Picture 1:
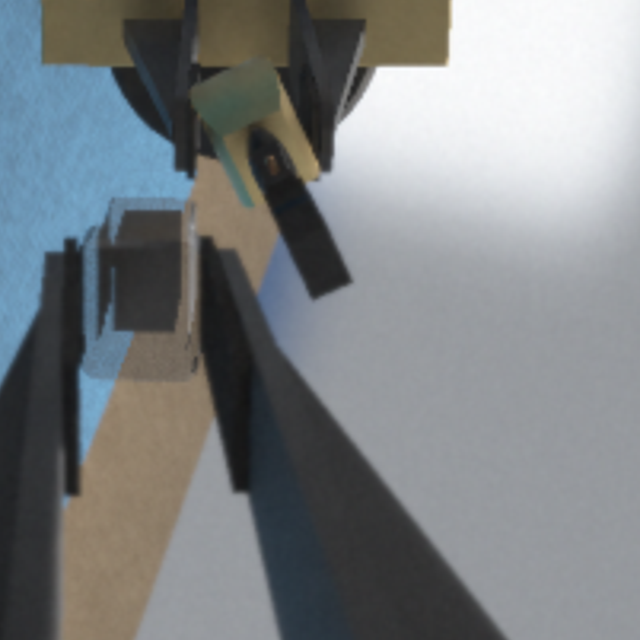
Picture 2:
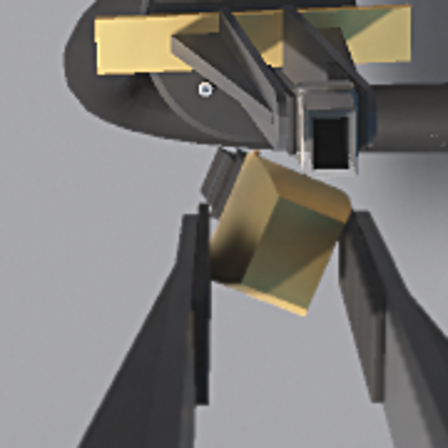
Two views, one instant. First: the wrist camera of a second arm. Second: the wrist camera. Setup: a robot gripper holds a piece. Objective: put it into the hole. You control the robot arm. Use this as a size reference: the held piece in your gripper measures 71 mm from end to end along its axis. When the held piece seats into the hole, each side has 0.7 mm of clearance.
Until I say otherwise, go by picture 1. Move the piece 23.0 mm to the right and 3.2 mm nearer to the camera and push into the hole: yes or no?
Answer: No. That move goes the wrong way. Swing the piece's back end 10.2° to the right and 5.8° further from the camera, pivoting on its leading end. Turn it 24.9° anticlockwise, as seen from its back end. Move the piece 23.0 mm to the left and 3.2 mm nearer to the camera. Then guide it straight in.
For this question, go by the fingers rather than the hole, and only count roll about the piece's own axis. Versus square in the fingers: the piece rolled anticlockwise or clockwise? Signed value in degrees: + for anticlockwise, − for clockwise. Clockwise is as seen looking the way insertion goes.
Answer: -24.6
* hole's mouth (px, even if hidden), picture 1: [153, 250]
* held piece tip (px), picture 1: [320, 264]
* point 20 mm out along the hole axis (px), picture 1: [163, 207]
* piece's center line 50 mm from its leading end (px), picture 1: [259, 141]
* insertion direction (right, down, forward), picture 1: [-0.12, 0.26, -0.96]
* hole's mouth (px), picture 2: [330, 143]
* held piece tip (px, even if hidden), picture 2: [223, 174]
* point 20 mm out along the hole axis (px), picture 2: [337, 169]
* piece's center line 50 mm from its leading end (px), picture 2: [267, 223]
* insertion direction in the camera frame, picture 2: [0.05, -0.24, 0.97]
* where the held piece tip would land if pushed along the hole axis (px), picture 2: [224, 164]
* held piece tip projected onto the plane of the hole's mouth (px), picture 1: [322, 283]
